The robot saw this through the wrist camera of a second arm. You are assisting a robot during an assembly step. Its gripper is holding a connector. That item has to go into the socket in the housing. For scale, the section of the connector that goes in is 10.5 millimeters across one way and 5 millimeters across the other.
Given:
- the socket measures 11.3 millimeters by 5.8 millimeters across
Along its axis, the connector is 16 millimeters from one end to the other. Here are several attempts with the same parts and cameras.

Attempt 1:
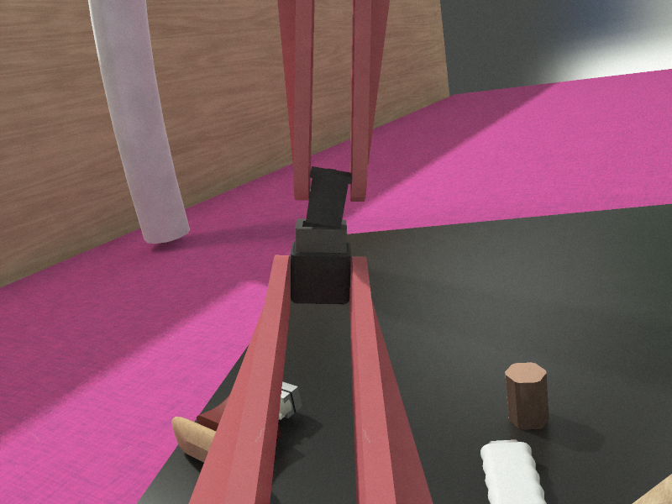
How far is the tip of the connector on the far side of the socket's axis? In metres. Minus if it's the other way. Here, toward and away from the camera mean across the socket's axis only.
-0.0016
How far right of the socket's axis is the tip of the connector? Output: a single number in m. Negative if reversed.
0.0006
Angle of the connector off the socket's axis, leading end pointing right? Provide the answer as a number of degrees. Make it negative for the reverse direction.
-8
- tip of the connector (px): (323, 223)

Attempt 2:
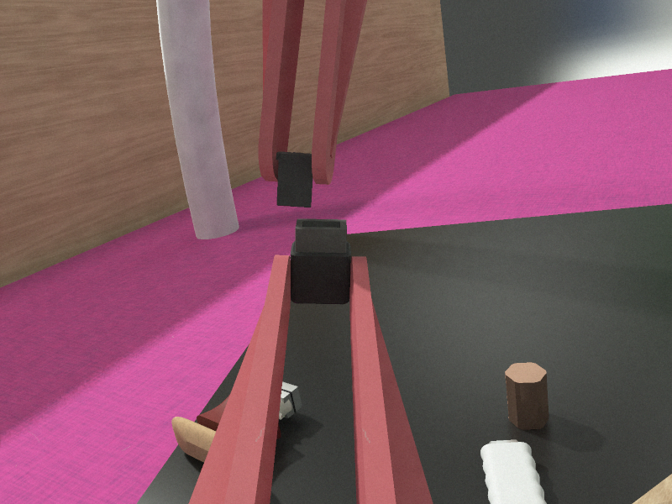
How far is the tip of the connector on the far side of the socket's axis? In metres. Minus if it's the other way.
0.0060
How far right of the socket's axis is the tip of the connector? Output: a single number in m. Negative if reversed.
-0.0084
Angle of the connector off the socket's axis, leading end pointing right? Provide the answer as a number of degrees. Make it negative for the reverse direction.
-3
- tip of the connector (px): (294, 205)

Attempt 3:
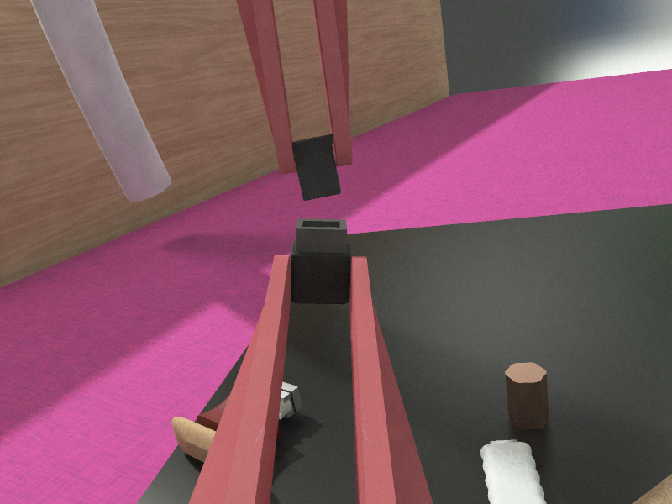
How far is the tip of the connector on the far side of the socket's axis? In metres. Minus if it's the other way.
-0.0102
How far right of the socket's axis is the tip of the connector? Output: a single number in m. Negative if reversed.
0.0002
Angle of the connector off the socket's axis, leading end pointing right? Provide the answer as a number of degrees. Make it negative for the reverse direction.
13
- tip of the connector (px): (322, 195)

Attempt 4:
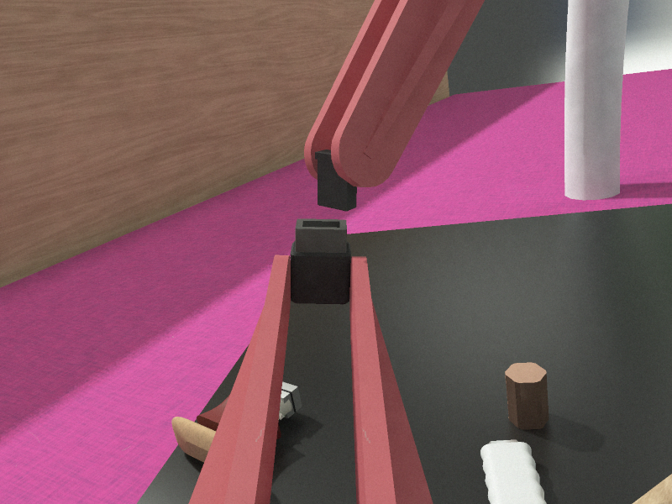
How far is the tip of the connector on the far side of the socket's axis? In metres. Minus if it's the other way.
-0.0020
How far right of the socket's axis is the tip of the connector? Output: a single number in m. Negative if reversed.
0.0045
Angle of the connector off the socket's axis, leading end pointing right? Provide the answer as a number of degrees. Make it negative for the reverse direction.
1
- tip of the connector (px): (336, 206)

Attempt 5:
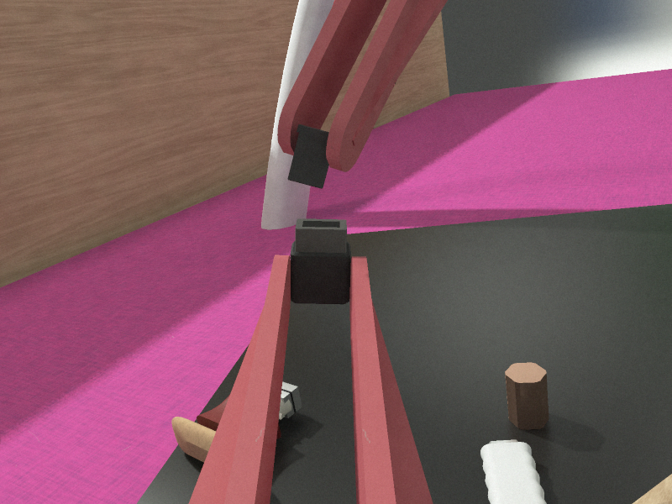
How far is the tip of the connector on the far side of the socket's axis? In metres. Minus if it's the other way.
-0.0010
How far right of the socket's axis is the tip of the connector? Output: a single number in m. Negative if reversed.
-0.0049
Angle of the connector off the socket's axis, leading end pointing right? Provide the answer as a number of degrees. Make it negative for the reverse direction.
-14
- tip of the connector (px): (305, 183)

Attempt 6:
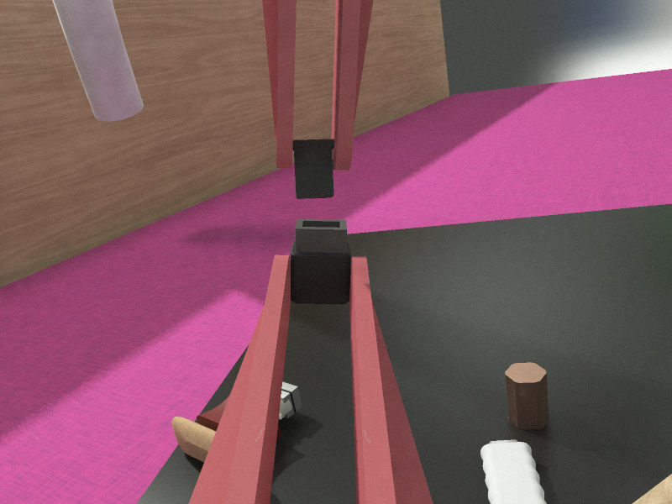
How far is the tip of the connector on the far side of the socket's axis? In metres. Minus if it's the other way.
-0.0087
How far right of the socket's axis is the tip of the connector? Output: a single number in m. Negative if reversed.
-0.0020
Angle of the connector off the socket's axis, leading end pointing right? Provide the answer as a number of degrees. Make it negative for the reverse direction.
3
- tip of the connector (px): (314, 197)

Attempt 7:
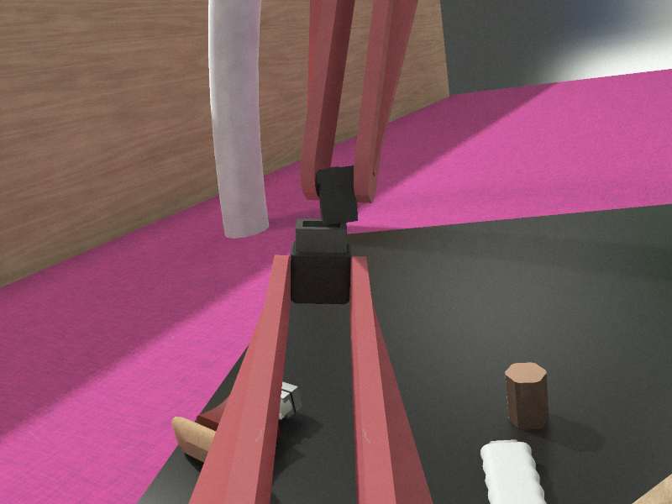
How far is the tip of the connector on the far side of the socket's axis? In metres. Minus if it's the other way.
0.0011
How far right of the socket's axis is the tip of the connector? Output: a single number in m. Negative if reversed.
0.0055
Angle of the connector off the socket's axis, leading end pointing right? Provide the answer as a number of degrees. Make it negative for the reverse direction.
5
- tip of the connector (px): (339, 220)

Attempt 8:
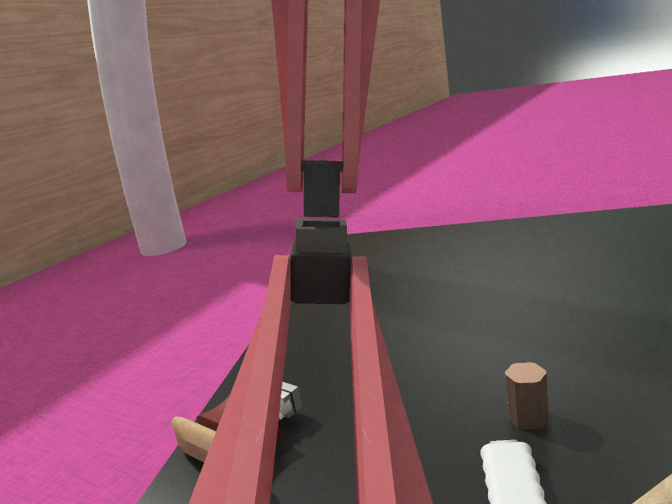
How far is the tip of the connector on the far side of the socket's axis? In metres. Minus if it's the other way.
0.0000
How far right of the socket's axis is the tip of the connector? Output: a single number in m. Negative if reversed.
0.0000
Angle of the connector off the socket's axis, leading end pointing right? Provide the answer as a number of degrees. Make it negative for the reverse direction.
0
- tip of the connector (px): (321, 214)
